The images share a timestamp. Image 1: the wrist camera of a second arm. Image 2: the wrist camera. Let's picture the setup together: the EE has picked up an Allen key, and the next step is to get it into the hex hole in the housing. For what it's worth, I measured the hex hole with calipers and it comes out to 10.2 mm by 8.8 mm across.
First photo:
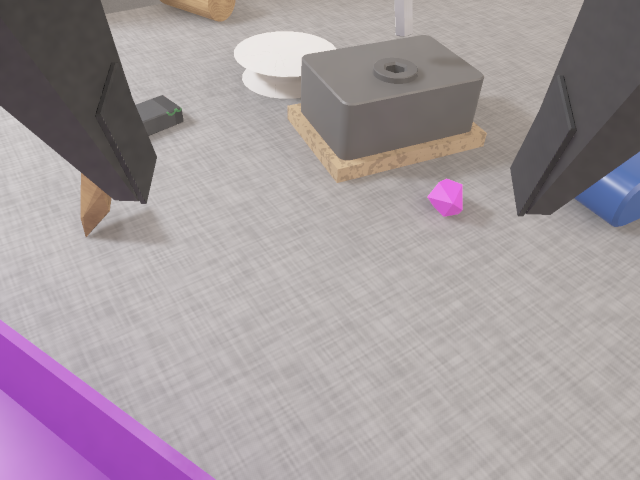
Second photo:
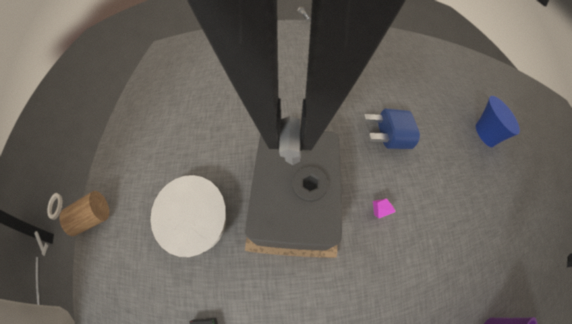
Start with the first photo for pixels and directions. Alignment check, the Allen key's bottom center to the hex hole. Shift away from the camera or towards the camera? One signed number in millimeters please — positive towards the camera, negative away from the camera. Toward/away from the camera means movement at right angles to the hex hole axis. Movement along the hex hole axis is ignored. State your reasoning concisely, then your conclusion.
The first photo: bottom at (404, 33), hex hole at (395, 67)
The second photo: bottom at (293, 157), hex hole at (310, 182)
Let g be the gap along the axis, d the offset away from the first photo's camera, and s the offset to the right in the first photo
s ≈ 1.8 mm
In the first photo it looks 15.9 mm out along the axis: 0.9 g + 0.43 d = 15.9
In the second photo it looks -13.0 mm across the axis (right is positive): -0.93 d + 0.37 s = -13.0
Solving: g = 10.6 mm, d = 14.7 mm
=> 14.7
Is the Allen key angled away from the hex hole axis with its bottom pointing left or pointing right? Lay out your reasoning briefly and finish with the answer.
Bottom at (404, 33)
10 mm back along its center line: (403, 12)
If it were straight, that would be at (406, 12)
The difference has a component of 3.2 px left
At about 2.13 px/mm, that's 3.2 / 2.13 = 1.5 mm
Its top leans asin(1.5 / 10) = 9° that way, so its bottom points right
=> Right
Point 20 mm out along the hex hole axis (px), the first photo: (401, 25)
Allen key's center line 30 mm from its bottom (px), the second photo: (290, 131)
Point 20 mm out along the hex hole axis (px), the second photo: (314, 166)
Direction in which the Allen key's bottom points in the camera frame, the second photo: [0.07, 0.35, 0.93]
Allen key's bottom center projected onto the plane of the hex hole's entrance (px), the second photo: (292, 166)
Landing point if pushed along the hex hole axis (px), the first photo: (401, 54)
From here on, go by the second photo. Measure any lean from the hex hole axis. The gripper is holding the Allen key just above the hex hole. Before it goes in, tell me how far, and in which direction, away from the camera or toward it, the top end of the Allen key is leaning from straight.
9 degrees, toward the camera
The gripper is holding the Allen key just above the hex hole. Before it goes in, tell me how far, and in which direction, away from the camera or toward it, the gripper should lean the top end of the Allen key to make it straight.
9 degrees, away from the camera
